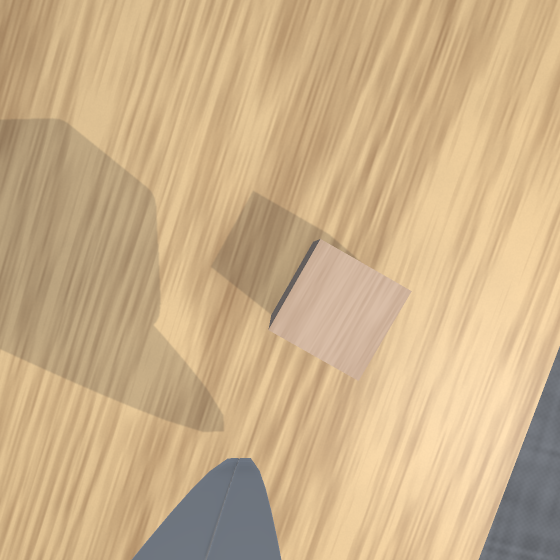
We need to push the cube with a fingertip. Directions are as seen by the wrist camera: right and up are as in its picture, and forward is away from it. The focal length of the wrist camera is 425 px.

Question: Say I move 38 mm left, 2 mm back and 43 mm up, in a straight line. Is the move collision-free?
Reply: Yes
